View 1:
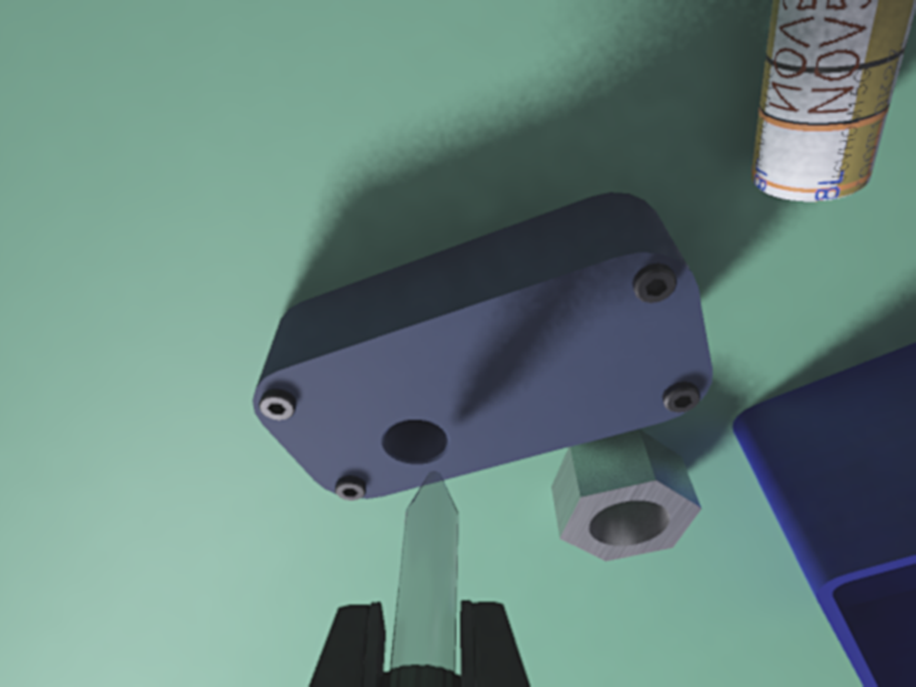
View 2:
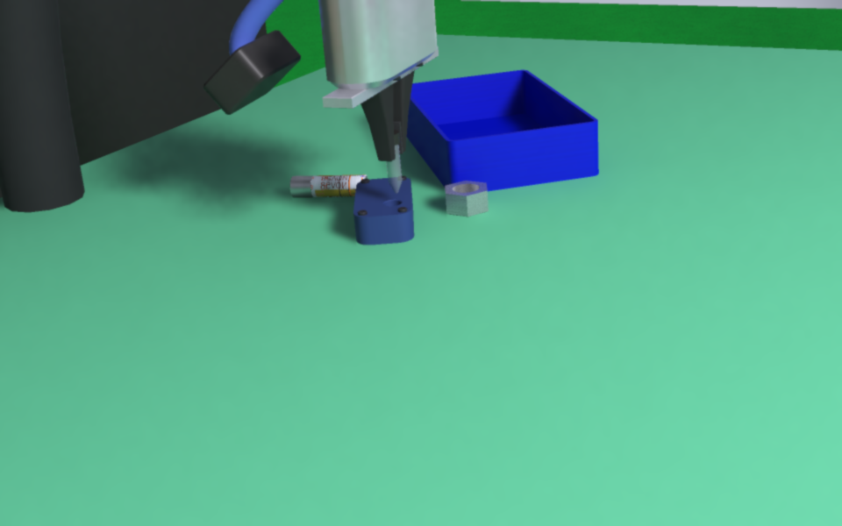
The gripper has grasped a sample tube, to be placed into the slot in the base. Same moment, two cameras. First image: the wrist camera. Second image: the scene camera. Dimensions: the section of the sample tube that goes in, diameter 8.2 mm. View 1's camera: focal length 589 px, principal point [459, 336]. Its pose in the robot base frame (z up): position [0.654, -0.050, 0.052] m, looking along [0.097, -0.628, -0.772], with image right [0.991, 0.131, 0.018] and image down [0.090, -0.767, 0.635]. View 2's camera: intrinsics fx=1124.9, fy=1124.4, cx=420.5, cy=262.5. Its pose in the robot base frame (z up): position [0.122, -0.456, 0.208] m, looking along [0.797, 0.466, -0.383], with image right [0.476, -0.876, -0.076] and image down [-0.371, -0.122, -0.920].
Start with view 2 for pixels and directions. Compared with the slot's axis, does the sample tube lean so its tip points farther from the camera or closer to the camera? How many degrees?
Farther, 2°

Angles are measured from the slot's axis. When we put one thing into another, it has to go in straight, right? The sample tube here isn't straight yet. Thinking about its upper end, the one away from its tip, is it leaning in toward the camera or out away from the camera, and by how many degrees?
In toward the camera, 2 degrees.

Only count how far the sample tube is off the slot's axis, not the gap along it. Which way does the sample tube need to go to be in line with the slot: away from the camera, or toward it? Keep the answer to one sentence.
It needs to go toward the camera.
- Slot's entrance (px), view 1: [415, 442]
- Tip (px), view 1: [434, 474]
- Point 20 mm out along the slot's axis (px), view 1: [410, 552]
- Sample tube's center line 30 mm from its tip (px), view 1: [422, 674]
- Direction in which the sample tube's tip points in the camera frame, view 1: [0.02, -0.64, 0.77]
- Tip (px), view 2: [396, 192]
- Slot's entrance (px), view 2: [392, 202]
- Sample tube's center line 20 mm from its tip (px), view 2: [393, 160]
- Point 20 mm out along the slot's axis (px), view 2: [389, 170]
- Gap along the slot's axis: 5.5 mm
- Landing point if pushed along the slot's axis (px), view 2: [397, 201]
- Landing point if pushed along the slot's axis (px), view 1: [435, 448]

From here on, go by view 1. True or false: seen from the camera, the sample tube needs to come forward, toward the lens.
True

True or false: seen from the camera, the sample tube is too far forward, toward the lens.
False
